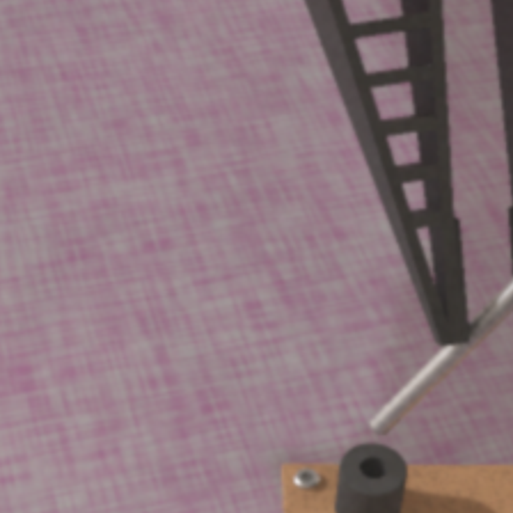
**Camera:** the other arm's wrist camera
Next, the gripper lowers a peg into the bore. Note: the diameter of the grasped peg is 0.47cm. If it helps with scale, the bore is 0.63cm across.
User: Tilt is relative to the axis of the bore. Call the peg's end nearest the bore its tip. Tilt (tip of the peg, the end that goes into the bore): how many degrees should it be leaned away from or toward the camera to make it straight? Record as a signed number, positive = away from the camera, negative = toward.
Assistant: 14°

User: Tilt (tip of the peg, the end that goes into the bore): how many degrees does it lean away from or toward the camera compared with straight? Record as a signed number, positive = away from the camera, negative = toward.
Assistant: -14°

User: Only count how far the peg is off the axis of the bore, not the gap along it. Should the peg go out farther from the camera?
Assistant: No

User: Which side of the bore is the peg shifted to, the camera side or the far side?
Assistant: The far side, 3.5 mm.

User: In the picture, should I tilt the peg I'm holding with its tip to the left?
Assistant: No
